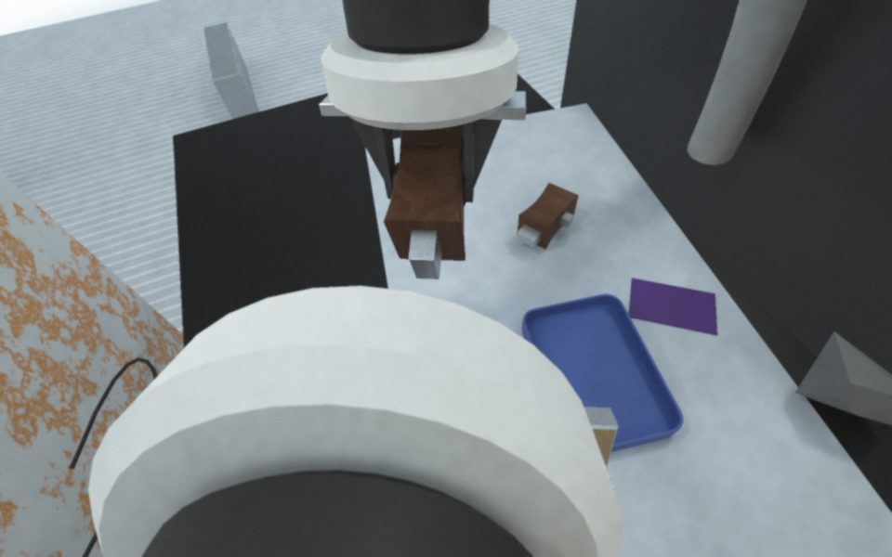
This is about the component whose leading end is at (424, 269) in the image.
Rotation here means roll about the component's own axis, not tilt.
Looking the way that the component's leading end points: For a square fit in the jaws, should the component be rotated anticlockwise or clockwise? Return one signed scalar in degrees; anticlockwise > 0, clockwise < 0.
0
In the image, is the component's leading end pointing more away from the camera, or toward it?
Toward
